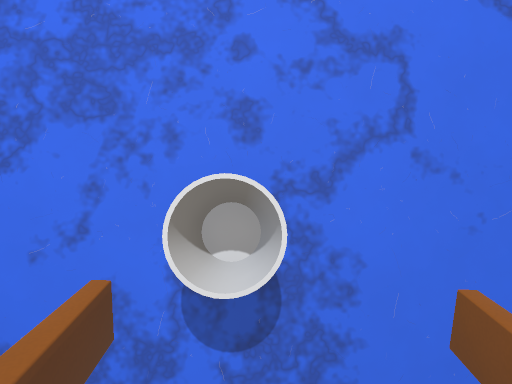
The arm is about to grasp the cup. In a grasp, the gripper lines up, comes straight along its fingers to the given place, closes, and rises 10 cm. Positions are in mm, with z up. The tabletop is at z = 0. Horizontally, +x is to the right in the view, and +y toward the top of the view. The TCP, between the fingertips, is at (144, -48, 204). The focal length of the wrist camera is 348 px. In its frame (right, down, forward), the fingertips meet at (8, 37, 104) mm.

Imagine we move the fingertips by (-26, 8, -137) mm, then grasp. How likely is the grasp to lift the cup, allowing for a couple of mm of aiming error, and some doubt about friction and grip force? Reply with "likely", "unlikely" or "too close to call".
likely

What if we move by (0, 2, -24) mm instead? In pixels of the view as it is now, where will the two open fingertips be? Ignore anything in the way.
(139, 288) and (415, 295)

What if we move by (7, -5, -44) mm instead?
(171, 295) and (411, 301)
